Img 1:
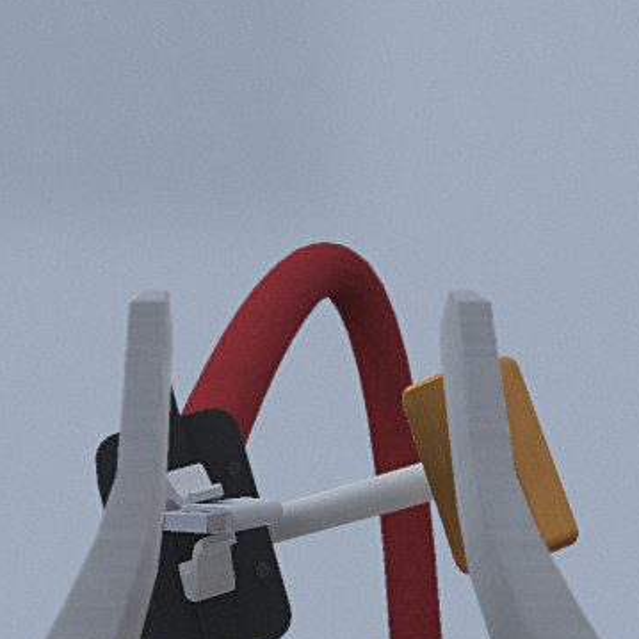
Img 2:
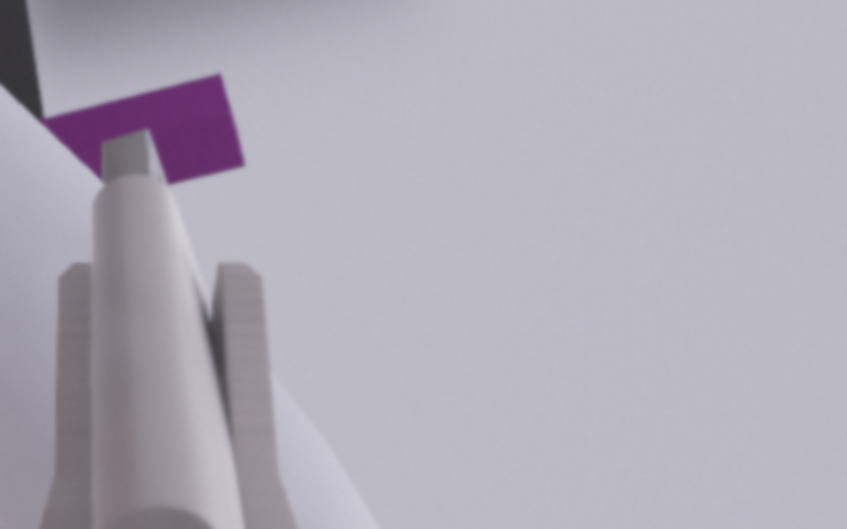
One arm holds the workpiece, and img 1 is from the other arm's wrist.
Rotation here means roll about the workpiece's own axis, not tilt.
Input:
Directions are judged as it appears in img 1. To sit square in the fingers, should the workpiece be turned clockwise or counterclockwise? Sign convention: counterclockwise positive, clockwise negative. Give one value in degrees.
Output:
19
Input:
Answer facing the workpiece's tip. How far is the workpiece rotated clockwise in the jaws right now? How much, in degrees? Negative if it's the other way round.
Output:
19
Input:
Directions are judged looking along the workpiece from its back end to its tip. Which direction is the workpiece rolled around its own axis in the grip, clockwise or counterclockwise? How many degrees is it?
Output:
19° counterclockwise
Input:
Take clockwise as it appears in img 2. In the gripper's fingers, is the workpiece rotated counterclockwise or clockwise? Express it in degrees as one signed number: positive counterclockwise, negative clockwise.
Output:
19
